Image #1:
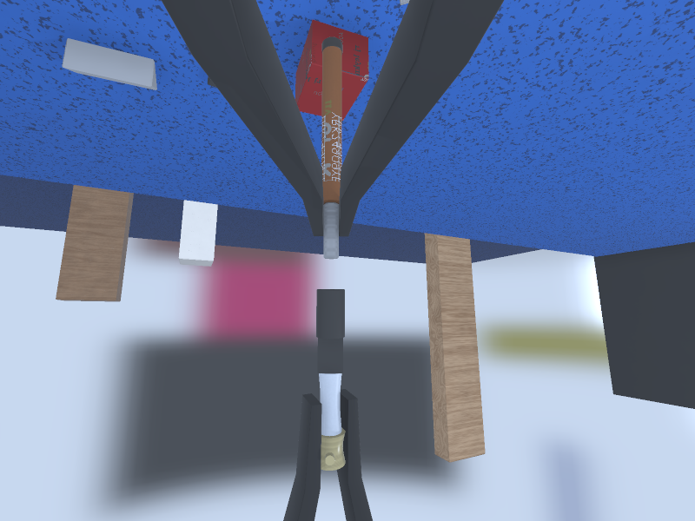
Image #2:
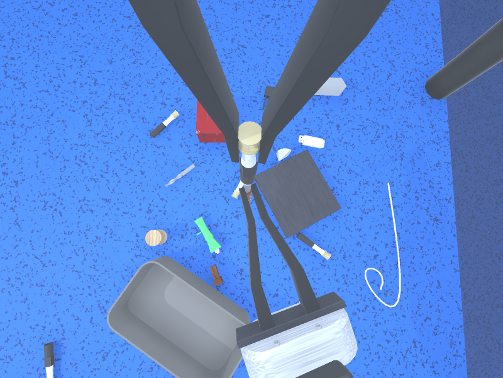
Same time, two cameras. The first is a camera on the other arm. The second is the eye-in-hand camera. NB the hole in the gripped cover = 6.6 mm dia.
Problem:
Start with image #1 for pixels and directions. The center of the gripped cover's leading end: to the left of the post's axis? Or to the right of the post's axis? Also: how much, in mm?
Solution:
0.0 mm
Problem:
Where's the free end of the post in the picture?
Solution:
[331, 258]
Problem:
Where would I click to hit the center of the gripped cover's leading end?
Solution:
[330, 289]
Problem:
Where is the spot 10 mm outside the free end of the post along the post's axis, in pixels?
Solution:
[330, 283]
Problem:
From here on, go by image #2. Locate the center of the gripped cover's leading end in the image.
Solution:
[247, 177]
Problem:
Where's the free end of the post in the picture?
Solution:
[247, 182]
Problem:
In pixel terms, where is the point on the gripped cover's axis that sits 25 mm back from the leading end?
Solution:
[248, 164]
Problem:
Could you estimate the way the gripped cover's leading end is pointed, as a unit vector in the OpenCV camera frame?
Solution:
[-0.01, 0.27, 0.96]
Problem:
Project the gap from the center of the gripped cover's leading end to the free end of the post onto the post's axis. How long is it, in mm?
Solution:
12.2 mm
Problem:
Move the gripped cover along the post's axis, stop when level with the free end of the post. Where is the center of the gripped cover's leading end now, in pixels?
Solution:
[247, 182]
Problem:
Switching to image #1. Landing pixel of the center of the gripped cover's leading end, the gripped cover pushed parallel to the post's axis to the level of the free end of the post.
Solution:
[331, 258]
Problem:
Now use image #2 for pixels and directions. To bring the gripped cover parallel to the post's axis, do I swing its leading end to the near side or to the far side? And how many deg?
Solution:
0°
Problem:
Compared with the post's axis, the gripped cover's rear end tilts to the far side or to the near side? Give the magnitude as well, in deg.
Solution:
0°
